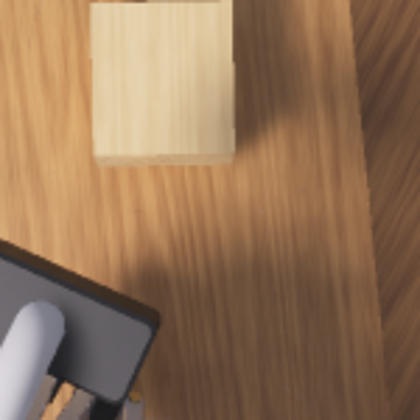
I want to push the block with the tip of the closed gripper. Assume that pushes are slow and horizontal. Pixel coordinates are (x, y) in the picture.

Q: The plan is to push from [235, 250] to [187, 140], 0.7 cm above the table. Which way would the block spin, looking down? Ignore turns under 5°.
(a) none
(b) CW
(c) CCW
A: a
